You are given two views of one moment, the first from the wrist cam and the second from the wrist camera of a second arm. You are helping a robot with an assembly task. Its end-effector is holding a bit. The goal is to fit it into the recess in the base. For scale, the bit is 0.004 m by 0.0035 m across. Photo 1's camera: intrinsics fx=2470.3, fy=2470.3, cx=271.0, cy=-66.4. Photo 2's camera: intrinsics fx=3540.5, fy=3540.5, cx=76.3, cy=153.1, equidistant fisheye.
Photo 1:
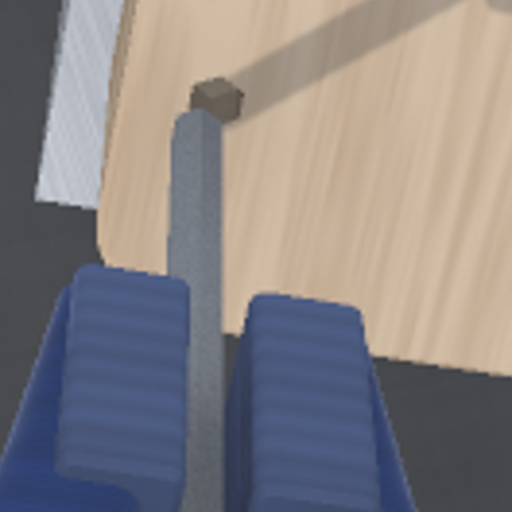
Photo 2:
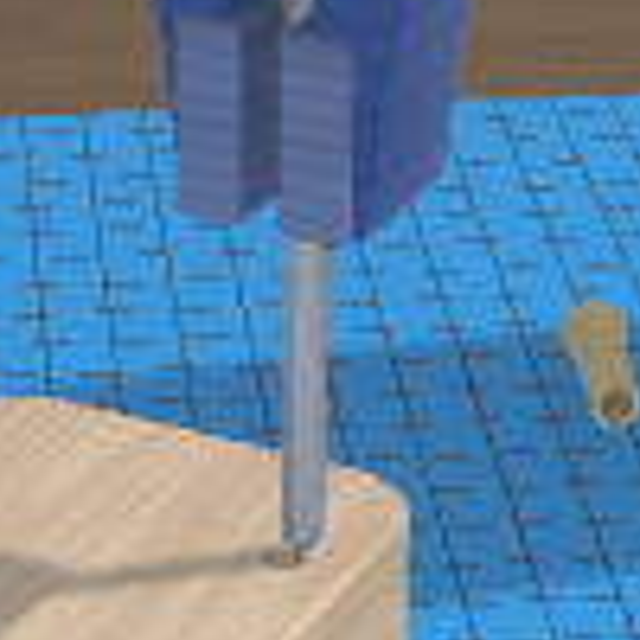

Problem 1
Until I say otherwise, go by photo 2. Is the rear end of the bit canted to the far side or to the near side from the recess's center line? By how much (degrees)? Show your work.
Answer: Leading end at [303, 541]
30 mm back along its center line: [306, 257]
If it were straight, that would be at [306, 257]
The difference has a component of 0.0 px to the near side
At about 4.53 px/mm, that's 0.0 / 4.53 = 0.0 mm
Its rear end leans asin(0.0 / 30) = 0° that way
So: 0 deg
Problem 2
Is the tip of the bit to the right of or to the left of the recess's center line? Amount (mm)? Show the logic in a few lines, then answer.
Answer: Leading end at [303, 541], recess at [284, 558]
Gap along the axis ≈ 1.2 mm
Pushed straight in, it lands at [303, 552]
Its miss has a component of 18.4 px right
Scale that way ≈ 10.43 px/mm
Offset = 18.4 / 10.43 = 1.8 mm
So: 1.8 mm right
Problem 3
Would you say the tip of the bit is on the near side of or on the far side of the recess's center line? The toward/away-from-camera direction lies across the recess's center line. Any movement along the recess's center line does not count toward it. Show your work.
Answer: Photo 2: leading end at [303, 541], recess at [284, 558]
Photo 1: leading end at [197, 129], recess at [215, 102]
Let g be the gap along the axis, d the offset away from photo 2's camera, and s the offset to the right in photo 2
s ≈ 1.8 mm
In photo 2 it looks 1.6 mm out along the axis: 0.87 g + 0.49 d = 1.6
In photo 1 it looks 2.0 mm out along the axis: 0.47 g + 0.85 d + 0.24 s = 2.0
Solving: g = 1.2 mm, d = 1.2 mm
So: Far side
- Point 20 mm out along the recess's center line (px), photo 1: [215, 242]
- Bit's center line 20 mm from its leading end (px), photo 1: [194, 273]
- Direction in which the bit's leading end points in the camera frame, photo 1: [-0.02, -0.41, 0.91]
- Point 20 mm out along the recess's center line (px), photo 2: [286, 371]
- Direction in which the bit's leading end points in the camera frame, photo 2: [0.02, 0.92, 0.39]
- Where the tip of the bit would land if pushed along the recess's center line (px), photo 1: [197, 121]
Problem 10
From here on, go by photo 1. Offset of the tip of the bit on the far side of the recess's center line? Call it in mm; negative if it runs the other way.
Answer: 1.6
